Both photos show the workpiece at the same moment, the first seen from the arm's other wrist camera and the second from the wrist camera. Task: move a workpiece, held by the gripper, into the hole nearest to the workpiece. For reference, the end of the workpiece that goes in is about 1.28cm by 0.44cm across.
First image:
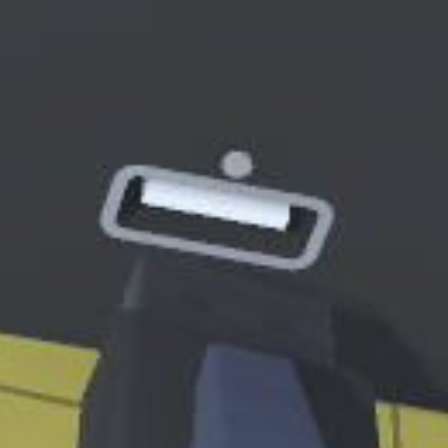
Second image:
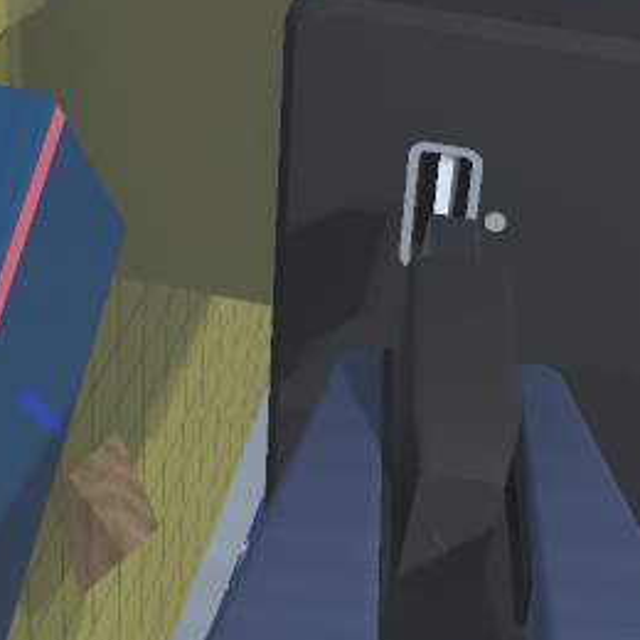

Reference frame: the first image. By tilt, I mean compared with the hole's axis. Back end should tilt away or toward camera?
away
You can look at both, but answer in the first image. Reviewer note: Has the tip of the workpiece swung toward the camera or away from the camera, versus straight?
The tip has swung 10° away from the camera.
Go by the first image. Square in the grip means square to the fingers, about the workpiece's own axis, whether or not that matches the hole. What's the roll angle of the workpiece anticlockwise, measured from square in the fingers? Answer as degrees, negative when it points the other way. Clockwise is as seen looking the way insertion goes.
-5
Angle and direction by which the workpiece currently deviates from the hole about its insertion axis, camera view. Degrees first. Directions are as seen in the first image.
5° clockwise
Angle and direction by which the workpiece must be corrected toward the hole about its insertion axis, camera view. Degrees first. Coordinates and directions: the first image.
5° counterclockwise
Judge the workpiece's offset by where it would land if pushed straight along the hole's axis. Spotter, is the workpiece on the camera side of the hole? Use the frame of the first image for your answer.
Yes
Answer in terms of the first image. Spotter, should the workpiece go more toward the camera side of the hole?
No
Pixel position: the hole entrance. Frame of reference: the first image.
[216, 218]
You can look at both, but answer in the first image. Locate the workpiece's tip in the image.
[226, 300]
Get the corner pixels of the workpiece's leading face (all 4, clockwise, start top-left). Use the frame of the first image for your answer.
[143, 245], [331, 302], [306, 353], [122, 297]
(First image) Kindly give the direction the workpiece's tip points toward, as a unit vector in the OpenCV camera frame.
[0.07, -0.43, 0.90]
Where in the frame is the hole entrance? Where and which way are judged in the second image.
[440, 210]
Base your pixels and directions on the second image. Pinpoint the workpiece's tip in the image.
[441, 272]
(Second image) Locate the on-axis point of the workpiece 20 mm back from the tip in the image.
[445, 425]
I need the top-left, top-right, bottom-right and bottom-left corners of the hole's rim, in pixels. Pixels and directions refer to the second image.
[419, 149], [473, 158], [459, 270], [408, 260]
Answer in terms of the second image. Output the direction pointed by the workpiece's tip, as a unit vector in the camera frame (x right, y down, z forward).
[0.05, -0.41, 0.91]
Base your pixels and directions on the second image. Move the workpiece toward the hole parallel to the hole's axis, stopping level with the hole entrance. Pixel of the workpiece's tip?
[455, 213]
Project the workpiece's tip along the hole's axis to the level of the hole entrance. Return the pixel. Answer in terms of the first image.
[221, 202]
